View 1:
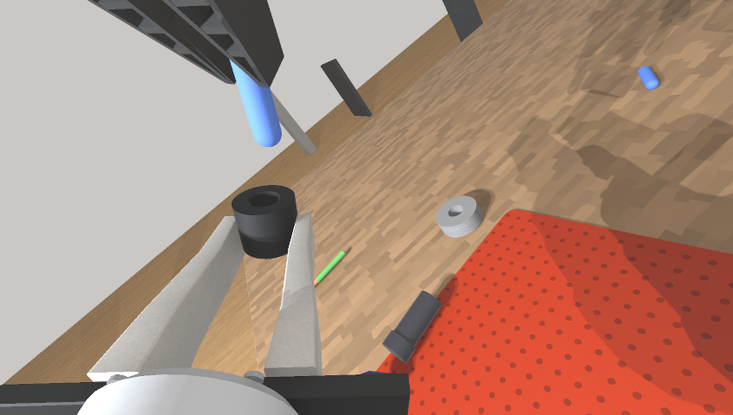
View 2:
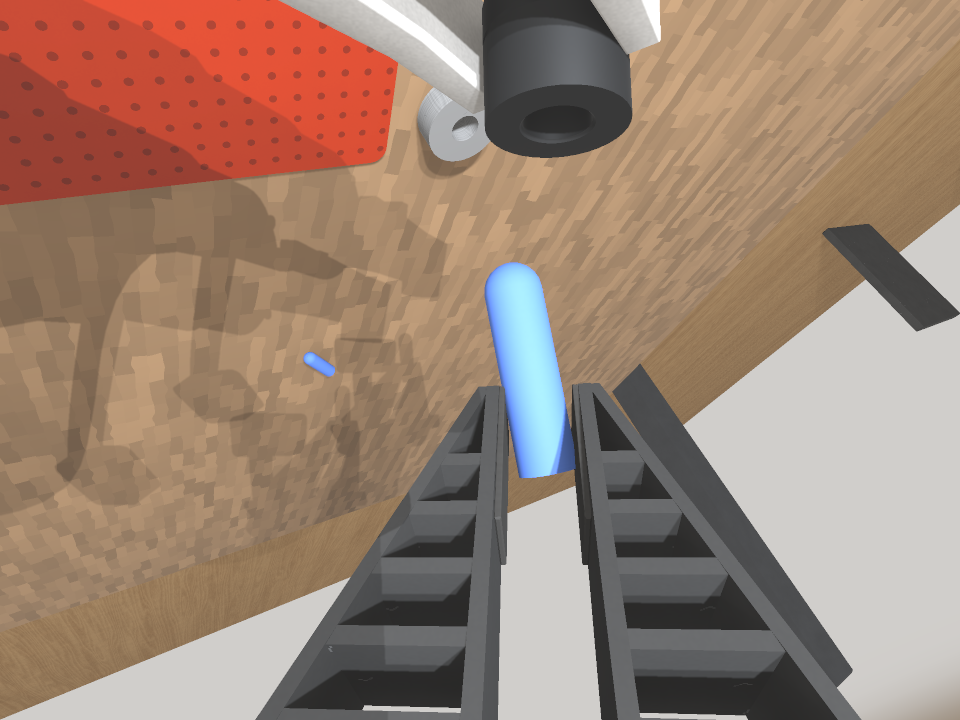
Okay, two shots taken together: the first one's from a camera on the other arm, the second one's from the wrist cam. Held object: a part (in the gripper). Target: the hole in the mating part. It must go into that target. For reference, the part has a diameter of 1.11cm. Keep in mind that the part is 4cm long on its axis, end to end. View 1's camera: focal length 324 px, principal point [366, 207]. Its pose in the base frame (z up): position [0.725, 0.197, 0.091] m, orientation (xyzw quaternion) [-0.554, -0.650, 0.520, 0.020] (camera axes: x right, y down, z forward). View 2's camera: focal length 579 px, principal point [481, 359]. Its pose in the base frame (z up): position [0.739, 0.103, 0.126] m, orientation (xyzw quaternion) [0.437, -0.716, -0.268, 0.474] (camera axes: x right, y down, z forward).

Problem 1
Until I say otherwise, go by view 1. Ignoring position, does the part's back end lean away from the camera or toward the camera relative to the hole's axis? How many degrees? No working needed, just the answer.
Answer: 7.2 deg away
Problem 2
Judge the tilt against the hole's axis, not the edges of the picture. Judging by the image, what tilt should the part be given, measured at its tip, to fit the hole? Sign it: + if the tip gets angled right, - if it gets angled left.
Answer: -5.9°
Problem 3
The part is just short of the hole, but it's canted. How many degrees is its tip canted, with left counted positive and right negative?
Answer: -5.9°
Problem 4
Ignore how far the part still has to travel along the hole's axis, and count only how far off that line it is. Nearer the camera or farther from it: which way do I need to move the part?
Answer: Farther from it.
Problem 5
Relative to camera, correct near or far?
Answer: Far
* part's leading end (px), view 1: [271, 146]
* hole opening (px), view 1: [263, 198]
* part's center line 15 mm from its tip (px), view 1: [260, 108]
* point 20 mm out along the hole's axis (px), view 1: [255, 158]
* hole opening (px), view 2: [557, 125]
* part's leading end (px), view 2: [507, 264]
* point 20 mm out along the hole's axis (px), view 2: [561, 225]
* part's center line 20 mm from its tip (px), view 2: [527, 366]
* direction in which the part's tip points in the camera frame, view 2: [-0.18, -0.98, 0.10]
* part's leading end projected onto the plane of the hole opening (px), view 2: [504, 129]
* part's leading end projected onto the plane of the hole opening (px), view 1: [281, 203]
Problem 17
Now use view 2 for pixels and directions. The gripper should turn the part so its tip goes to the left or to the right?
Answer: So the tip goes to the right.
